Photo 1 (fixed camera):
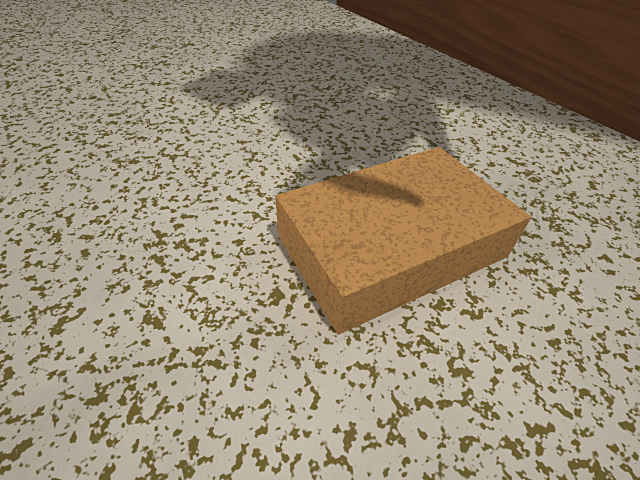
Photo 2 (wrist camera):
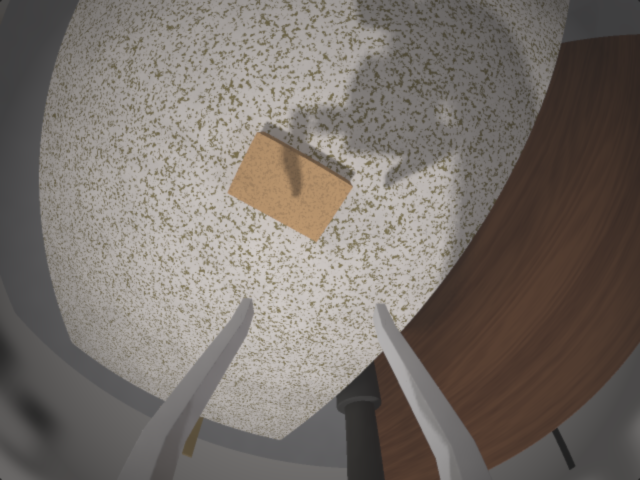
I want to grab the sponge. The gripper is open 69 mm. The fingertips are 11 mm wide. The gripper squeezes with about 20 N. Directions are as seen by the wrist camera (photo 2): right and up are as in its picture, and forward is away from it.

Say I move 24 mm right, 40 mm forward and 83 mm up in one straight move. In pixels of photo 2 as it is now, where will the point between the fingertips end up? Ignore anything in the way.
(348, 178)

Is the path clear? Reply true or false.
true

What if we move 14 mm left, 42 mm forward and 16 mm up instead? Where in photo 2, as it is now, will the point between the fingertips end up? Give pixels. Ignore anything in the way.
(295, 272)

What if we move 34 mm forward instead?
(314, 296)
